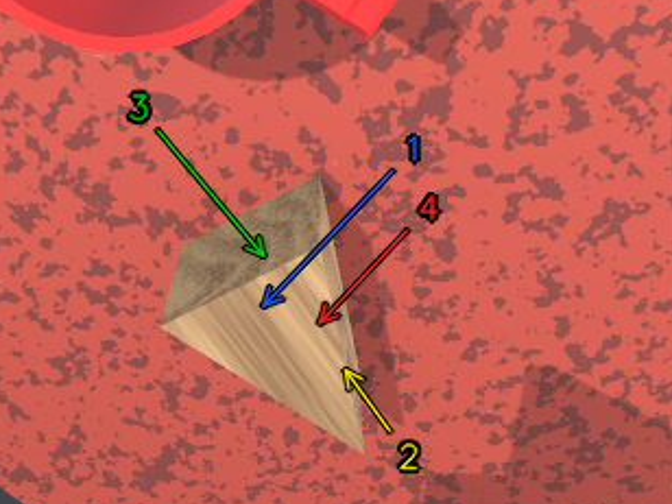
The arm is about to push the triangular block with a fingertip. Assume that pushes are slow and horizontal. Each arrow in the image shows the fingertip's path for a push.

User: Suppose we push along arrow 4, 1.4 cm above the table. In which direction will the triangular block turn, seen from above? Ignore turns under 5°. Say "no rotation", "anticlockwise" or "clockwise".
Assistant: clockwise
